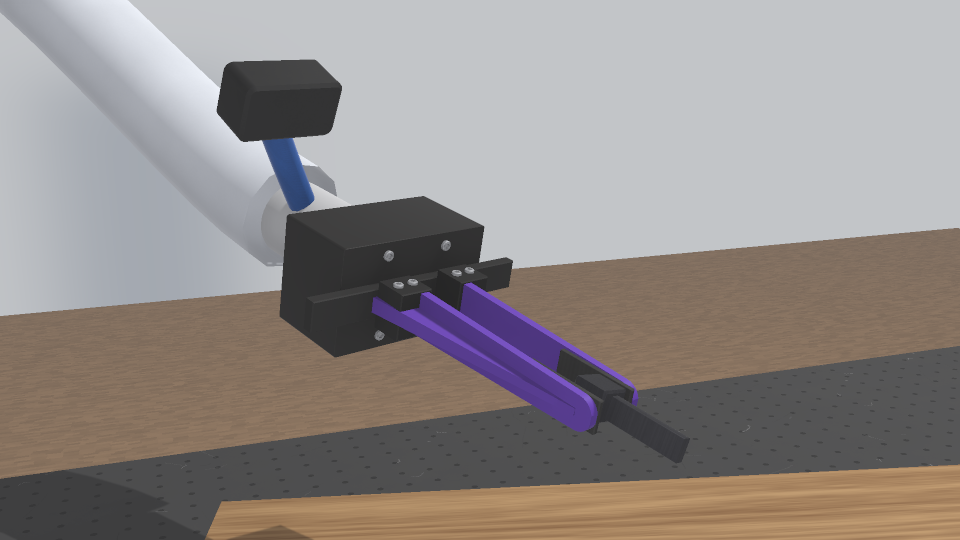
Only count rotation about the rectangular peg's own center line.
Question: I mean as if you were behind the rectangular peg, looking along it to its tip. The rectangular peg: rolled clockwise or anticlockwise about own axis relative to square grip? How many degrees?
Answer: Anticlockwise, 12 deg
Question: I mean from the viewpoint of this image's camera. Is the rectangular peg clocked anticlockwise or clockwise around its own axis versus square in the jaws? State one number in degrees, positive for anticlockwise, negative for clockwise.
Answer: -12
